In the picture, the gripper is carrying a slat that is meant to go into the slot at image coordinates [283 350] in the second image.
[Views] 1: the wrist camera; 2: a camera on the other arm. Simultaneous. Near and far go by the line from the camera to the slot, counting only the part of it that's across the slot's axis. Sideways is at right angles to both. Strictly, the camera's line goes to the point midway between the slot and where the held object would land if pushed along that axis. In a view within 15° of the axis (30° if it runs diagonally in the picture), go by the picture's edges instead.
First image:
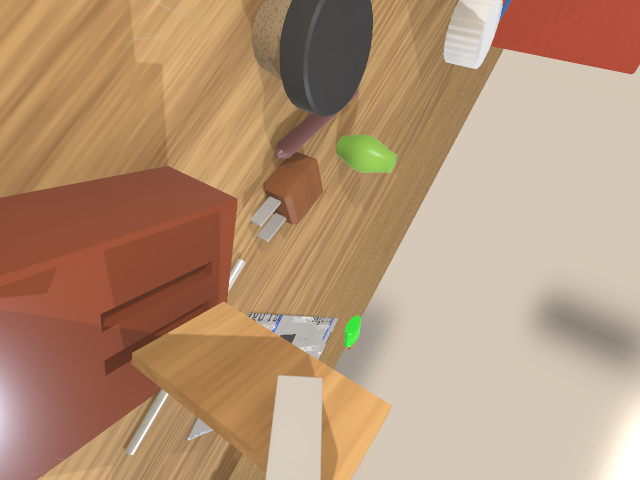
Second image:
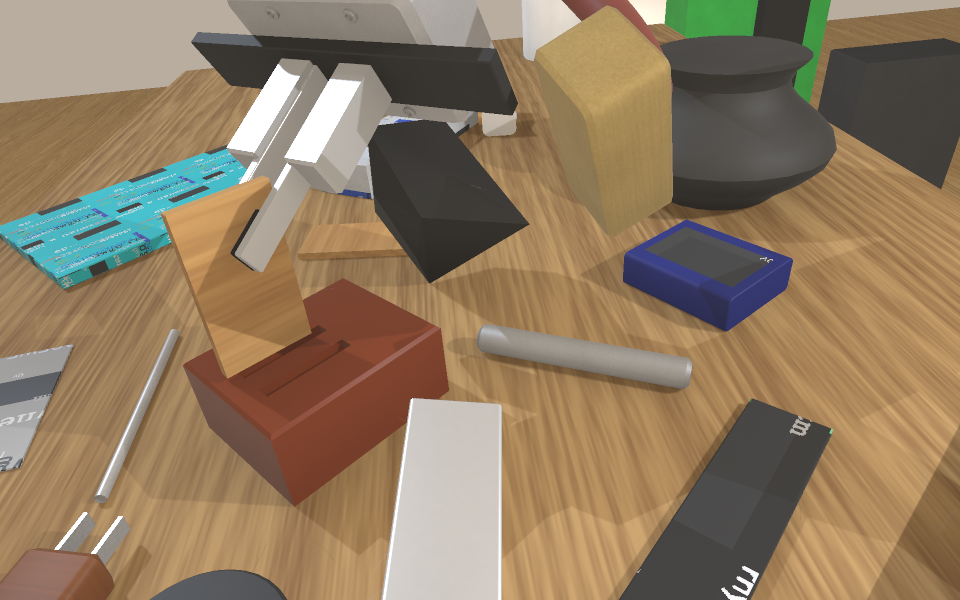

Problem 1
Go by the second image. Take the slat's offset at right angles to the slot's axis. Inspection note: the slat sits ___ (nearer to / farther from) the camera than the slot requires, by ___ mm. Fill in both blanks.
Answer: Nearer to, 1.5 mm
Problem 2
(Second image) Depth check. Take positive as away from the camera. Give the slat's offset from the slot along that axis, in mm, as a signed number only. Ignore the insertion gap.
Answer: -1.5
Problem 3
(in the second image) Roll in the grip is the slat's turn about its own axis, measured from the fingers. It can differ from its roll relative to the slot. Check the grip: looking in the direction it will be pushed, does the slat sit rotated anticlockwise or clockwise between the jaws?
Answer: It sits rotated clockwise between the jaws.
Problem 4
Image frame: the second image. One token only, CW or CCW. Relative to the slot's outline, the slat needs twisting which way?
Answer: CCW
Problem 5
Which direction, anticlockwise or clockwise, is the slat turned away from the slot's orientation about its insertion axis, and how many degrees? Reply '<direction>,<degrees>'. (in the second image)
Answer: clockwise,2.6
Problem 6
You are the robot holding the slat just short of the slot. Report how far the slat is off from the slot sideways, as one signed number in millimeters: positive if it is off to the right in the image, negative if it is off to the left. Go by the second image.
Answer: -5.0 mm
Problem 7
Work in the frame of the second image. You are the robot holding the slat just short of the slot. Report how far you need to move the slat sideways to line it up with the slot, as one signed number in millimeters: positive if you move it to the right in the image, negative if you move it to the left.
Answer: +5.0 mm
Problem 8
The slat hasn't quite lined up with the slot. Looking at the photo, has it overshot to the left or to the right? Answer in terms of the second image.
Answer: It has overshot to the left.
